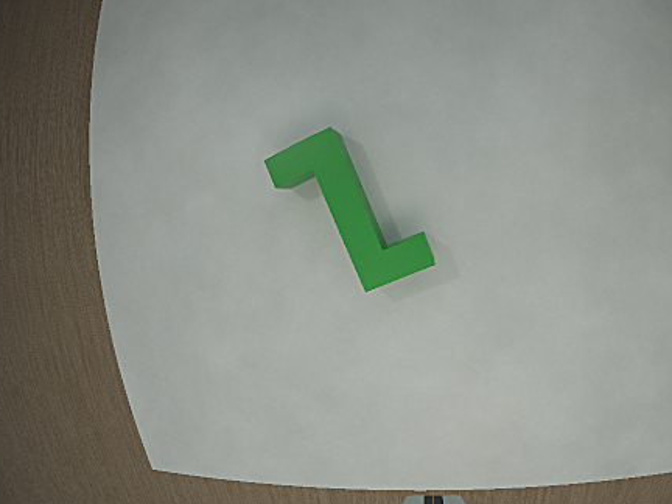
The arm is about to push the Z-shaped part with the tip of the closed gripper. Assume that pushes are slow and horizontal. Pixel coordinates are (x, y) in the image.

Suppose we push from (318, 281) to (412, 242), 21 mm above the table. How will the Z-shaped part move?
It slides, and turns counterclockwise by about 35° (seen from above).
